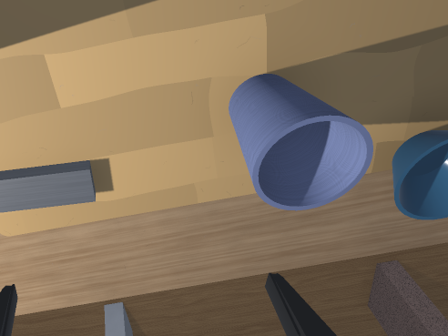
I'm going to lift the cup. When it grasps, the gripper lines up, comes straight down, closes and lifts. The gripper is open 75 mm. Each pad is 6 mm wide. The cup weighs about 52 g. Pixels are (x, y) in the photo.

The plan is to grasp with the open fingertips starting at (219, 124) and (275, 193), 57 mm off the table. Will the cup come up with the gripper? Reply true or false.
false
